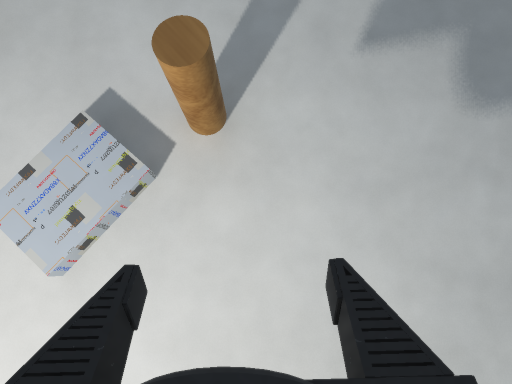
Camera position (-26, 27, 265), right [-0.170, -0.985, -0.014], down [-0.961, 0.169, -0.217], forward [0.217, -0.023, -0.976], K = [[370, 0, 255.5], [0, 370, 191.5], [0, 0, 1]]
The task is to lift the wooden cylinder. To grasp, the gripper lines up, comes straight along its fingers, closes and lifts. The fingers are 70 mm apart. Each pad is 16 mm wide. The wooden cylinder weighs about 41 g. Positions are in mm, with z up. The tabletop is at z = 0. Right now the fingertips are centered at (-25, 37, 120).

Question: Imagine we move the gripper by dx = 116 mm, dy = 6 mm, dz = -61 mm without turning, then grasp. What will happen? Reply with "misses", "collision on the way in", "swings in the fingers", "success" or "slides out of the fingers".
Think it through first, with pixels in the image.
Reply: Open fingertips: (145, 86) and (259, 82)
Their height above the table: 59 mm
Way in: clear.
The fingers overlap it by 19 mm from their tips.
Width at the pads: 29 mm
Once gripped, the pads press on it about 10° from head-on.
Weight: about 41 g
Center of mass: (196, 86)
The pads can hold that.
Answer: success

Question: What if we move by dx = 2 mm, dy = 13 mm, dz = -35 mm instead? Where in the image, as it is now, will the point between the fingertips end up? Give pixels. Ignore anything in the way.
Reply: (212, 276)
